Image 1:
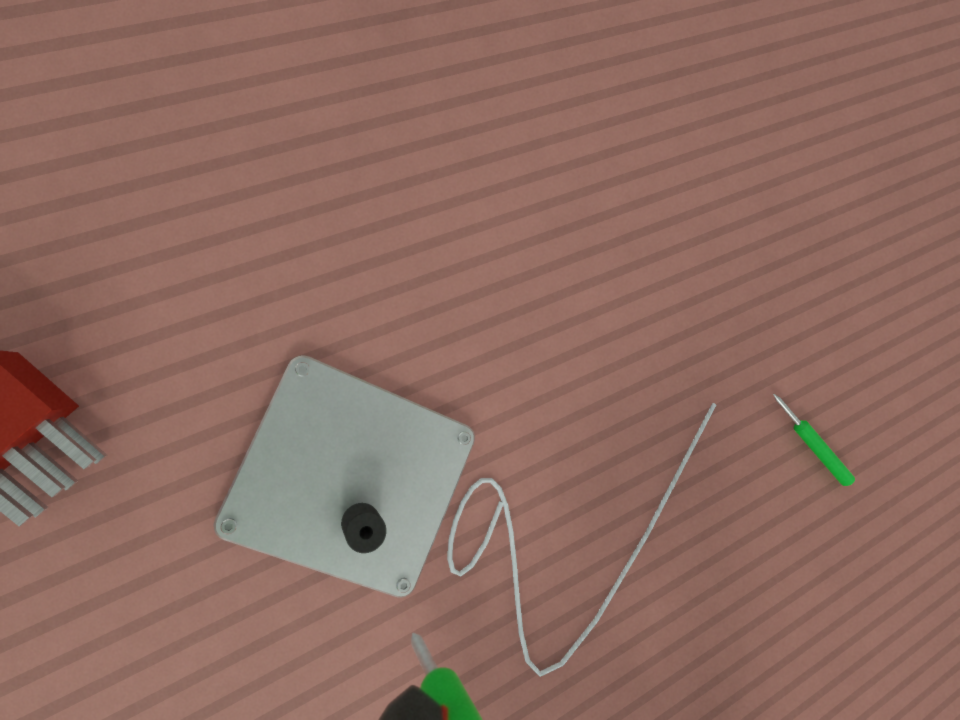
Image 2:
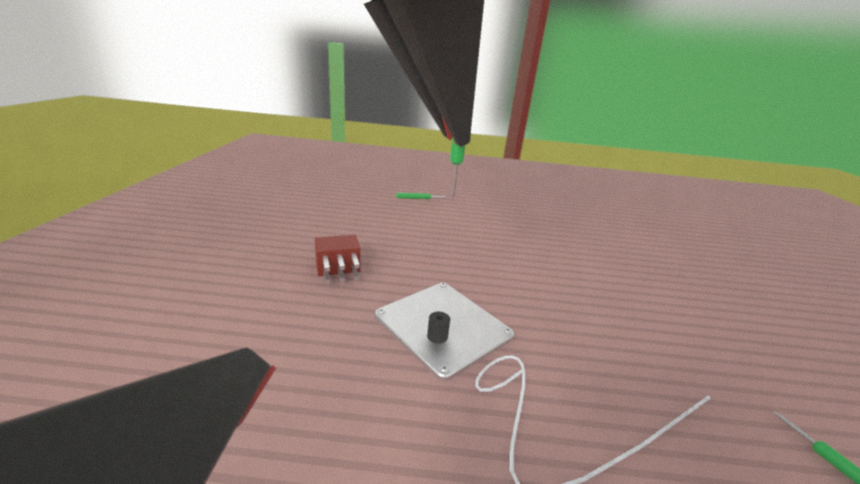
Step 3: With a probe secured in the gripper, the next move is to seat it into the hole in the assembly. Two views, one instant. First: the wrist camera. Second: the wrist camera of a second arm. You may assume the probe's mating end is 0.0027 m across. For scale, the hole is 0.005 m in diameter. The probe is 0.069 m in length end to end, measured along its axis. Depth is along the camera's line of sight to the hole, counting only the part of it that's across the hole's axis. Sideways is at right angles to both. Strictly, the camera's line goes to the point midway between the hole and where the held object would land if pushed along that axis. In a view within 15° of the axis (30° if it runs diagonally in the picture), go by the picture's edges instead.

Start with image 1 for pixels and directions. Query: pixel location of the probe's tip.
(413, 633)

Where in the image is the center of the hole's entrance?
(366, 532)

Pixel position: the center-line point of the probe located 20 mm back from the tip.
(434, 677)

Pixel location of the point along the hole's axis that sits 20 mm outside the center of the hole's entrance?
(373, 548)

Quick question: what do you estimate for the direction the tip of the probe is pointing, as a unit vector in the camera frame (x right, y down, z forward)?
[-0.31, 0.04, 0.95]

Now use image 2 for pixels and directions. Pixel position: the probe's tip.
(452, 201)

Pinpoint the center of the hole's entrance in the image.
(439, 317)

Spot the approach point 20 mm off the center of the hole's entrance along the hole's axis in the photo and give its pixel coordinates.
(442, 293)

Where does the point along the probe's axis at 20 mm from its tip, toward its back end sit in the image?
(455, 167)

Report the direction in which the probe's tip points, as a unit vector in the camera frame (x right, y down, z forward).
[-0.08, 0.89, 0.46]

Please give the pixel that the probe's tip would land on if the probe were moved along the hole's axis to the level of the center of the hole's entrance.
(438, 317)

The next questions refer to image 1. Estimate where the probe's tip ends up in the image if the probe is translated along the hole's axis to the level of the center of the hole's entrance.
(364, 534)

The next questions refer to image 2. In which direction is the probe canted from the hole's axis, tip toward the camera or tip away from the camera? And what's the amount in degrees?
0°

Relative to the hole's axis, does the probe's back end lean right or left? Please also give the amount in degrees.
0°

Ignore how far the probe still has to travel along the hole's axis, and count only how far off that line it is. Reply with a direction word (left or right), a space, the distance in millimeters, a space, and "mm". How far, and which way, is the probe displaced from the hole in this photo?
left 0.8 mm

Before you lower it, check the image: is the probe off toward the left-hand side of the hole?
Yes

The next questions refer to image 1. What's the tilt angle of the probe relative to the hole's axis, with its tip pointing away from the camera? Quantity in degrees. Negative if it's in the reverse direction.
0
